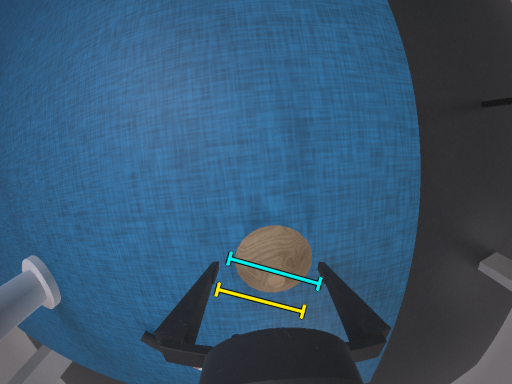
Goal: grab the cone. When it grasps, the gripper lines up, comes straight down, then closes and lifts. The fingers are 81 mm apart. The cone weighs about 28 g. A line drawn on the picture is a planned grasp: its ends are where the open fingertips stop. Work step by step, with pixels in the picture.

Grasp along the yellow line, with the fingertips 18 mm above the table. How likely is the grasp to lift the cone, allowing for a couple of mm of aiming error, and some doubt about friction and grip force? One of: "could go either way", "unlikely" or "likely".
Open fingertips: (217, 289) and (302, 311)
Way in: clear.
Between the pads: nothing. They close 12 mm to the side of it.
Answer: unlikely
